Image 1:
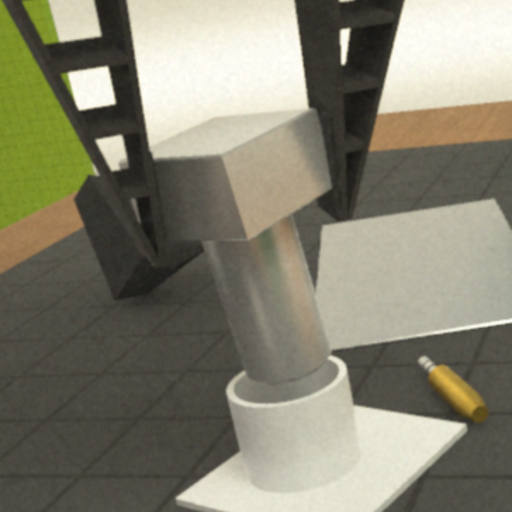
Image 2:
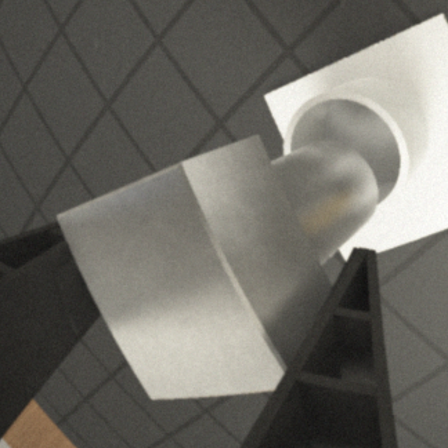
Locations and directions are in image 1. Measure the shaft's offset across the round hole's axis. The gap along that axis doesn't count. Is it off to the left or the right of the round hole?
right

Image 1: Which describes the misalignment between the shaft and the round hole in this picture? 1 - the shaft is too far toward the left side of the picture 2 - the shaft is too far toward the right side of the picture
2

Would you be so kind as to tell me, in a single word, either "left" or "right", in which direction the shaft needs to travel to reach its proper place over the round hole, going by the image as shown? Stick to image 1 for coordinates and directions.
left

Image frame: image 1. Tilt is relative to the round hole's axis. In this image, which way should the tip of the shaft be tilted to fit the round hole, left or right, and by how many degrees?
Left, 5 degrees

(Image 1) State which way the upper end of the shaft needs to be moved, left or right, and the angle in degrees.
Right, 5 degrees

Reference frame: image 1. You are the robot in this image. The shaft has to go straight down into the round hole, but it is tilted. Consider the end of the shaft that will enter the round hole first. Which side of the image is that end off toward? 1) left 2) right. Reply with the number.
2

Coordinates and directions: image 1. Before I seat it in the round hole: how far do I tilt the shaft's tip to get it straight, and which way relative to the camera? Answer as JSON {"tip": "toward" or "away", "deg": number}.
{"tip": "toward", "deg": 2}

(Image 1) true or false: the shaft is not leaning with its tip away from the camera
false

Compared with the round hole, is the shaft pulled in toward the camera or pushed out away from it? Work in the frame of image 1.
Pulled in

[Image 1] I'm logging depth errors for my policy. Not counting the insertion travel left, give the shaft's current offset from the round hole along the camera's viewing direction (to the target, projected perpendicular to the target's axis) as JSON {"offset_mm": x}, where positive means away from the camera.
{"offset_mm": -5}
